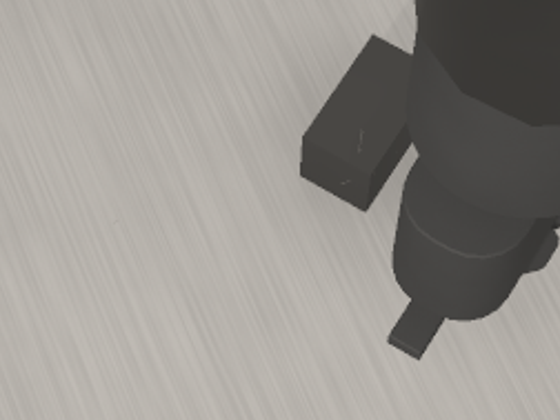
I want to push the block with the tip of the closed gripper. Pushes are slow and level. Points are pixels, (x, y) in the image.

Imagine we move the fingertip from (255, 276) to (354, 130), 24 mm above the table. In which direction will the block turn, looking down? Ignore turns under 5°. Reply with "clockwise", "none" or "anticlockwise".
none
